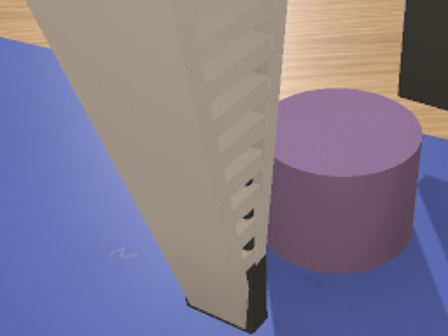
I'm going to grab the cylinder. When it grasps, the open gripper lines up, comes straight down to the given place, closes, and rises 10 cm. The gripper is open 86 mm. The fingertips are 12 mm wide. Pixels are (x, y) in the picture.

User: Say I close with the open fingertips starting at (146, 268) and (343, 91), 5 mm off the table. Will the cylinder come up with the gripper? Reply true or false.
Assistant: false
